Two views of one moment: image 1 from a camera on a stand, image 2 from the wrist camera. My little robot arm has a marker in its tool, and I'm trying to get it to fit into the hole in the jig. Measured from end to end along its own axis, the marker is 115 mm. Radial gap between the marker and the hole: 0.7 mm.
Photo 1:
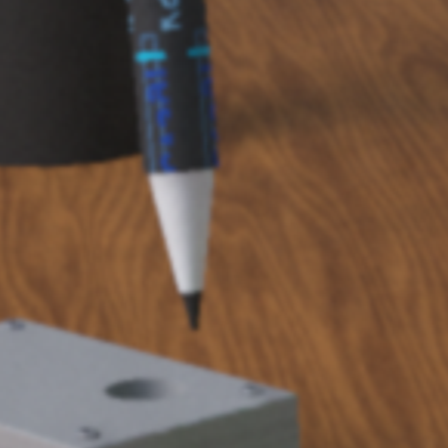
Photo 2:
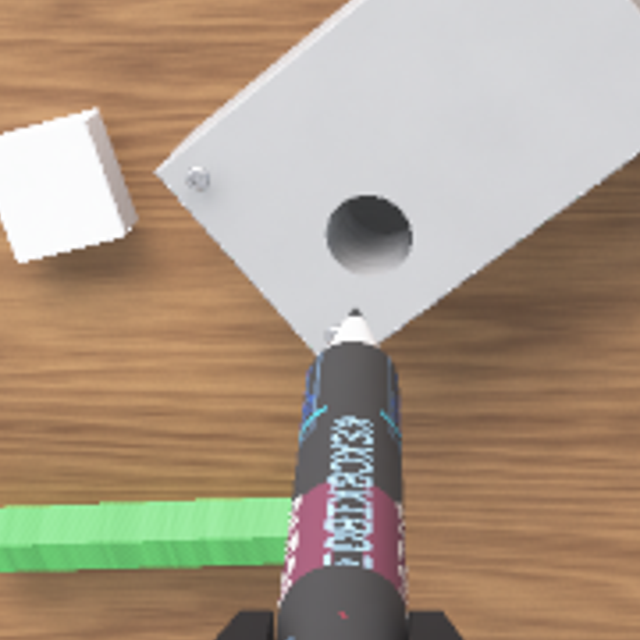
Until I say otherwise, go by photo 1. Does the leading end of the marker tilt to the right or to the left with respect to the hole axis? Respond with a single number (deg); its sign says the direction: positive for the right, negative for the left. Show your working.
Leading end at [194, 330]
50 mm back along its center line: [170, 35]
If it were straight, that would be at [183, 38]
The difference has a component of 13.3 px to the left
At about 6.0 px/mm, that's 13.3 / 6.0 = 2.2 mm
Its tail end leans asin(2.2 / 50) = 3° that way, so its leading end points to the right
Final answer: 3
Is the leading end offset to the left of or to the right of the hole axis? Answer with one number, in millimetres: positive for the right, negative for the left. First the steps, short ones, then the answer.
Leading end at [194, 330], hole at [145, 389]
Gap along the axis ≈ 10.3 mm
Pushed straight in, it lands at [197, 388]
Its miss has a component of 51.6 px to the right
Scale that way ≈ 5.85 px/mm
Offset = 51.6 / 5.85 = 8.8 mm
Final answer: 8.8
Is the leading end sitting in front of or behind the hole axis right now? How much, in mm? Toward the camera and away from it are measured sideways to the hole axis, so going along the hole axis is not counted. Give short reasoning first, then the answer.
Photo 1: leading end at [194, 330], hole at [145, 389]
Photo 2: leading end at [355, 311], hole at [368, 236]
Let g be the gap along the axis, d the offset away from photo 1's camera, and s the offset to the right in photo 1
s ≈ 8.8 mm
In photo 1 it looks 9.7 mm out along the axis: 0.96 g + 0.26 d = 9.7
In photo 2 it looks 2.4 mm across the axis (right is positive): 0.93 d + 0.37 s = 2.4
Solving: g = 10.4 mm, d = -0.9 mm
Final answer: 0.9 mm in front
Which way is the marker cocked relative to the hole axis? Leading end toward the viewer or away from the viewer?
Toward
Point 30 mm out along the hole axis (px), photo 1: [138, 218]
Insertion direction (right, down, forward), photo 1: [0.05, 0.96, 0.27]
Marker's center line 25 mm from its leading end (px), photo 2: [352, 377]
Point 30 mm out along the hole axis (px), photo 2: [339, 311]
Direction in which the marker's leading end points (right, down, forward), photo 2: [0.00, -0.23, 0.97]
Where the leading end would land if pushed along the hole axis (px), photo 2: [364, 286]
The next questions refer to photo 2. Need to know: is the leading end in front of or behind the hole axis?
Behind
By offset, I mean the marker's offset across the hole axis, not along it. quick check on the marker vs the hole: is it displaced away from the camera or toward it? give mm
away from the camera, 8.6 mm
